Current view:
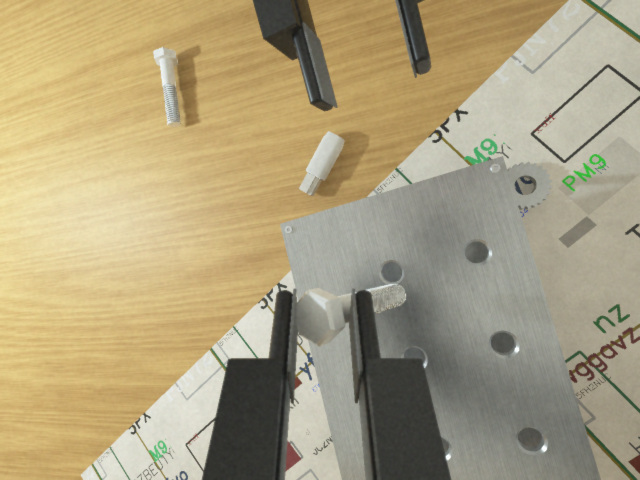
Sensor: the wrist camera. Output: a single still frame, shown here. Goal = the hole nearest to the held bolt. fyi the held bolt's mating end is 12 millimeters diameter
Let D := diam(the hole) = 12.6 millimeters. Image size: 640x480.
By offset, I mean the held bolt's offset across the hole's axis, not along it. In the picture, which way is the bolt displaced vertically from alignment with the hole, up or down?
Down

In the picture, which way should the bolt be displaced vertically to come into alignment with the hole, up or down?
Up

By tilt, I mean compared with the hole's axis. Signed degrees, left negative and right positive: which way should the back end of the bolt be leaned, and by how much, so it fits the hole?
+22°

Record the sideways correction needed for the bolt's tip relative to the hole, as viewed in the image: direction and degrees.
Left, 22°

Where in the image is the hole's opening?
[391, 272]

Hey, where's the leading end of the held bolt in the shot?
[396, 294]

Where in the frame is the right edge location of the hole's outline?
[402, 272]

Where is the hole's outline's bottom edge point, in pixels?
[391, 283]

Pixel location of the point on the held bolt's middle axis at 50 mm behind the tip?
[339, 310]

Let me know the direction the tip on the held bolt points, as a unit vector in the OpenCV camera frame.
[0.64, -0.01, 0.77]

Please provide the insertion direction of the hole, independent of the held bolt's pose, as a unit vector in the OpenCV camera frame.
[0.31, 0.01, 0.95]

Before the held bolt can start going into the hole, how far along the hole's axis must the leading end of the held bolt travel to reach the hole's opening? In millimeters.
Unclear when looking along the axis: about 13 to 36 mm. A side view would help.

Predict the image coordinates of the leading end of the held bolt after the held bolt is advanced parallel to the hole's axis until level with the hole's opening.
[400, 288]

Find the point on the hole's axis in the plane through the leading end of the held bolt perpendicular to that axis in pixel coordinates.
[385, 276]
